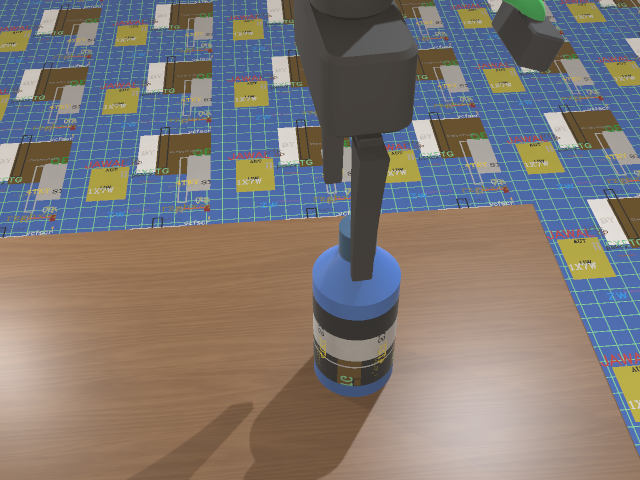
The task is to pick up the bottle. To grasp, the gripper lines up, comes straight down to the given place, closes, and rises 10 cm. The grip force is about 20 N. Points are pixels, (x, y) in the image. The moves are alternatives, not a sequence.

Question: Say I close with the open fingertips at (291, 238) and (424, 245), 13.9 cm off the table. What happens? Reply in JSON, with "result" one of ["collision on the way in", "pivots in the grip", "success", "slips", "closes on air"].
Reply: {"result": "success"}

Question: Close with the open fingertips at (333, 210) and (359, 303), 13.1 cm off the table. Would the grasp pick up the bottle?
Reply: Yes

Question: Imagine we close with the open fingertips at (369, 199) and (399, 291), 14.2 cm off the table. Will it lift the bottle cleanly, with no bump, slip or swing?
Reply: No.

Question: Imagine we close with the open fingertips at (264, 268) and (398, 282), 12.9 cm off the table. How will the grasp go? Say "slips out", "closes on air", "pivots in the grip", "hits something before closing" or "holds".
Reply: slips out

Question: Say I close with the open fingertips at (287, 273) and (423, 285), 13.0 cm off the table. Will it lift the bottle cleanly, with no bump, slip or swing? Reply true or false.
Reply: false

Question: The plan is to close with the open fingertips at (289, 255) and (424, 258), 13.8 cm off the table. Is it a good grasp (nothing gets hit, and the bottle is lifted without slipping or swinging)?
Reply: Yes

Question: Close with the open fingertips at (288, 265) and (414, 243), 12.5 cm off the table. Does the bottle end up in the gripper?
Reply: Yes
